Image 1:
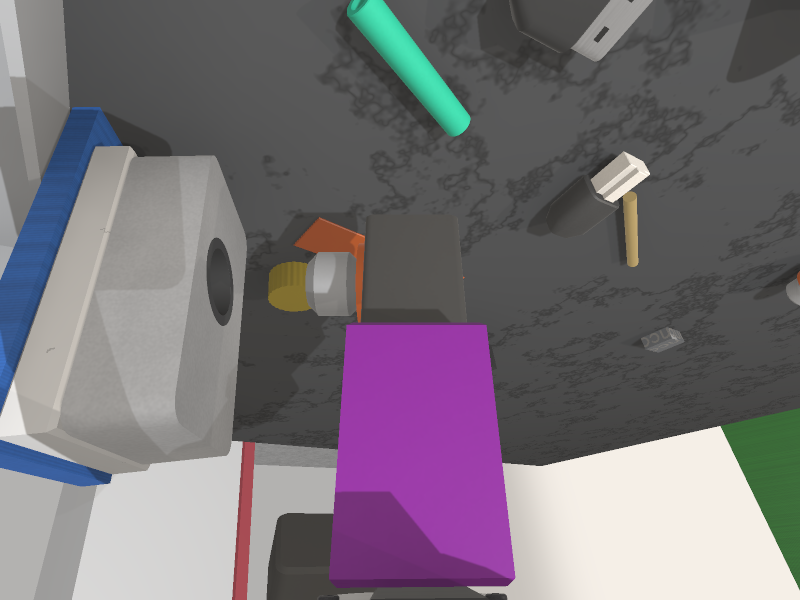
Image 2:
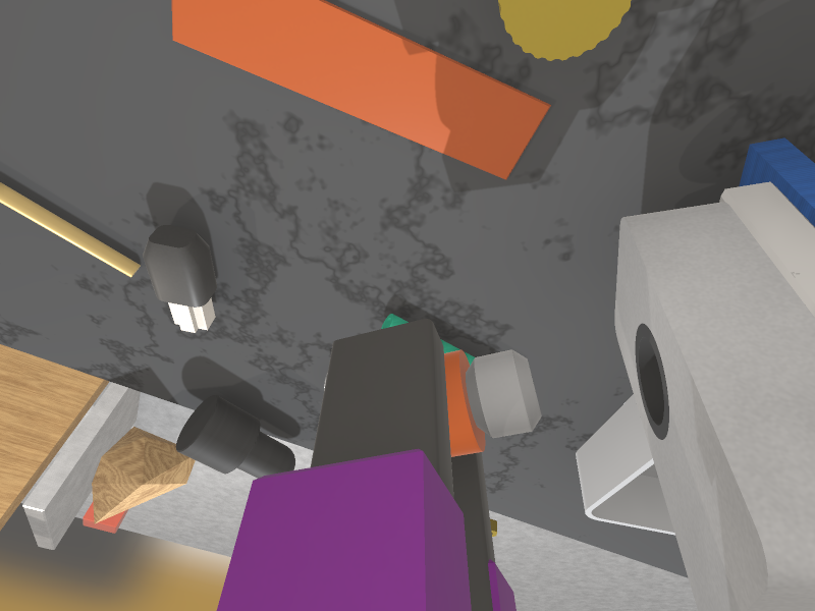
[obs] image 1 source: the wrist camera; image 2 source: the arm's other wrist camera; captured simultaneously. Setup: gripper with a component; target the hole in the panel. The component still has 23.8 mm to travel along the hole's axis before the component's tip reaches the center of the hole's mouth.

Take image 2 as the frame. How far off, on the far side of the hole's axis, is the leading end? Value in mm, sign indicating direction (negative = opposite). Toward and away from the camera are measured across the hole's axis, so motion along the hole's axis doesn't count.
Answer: -2.2
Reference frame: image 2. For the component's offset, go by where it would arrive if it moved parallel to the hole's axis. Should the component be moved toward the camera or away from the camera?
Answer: away from the camera
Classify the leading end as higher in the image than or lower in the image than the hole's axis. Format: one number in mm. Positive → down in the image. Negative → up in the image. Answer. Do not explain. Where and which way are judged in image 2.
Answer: -0.1
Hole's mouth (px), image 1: (221, 281)
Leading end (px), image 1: (310, 284)
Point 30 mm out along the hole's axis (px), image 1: (331, 275)
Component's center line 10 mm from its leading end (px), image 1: (345, 284)
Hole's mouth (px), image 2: (650, 380)
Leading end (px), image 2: (534, 387)
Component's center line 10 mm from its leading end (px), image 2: (489, 395)
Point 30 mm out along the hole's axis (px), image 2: (506, 389)
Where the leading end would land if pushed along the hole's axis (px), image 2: (652, 379)
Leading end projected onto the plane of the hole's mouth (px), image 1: (222, 289)
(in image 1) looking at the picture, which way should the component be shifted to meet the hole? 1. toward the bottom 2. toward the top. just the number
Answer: 2
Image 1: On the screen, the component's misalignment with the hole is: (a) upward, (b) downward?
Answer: (b) downward
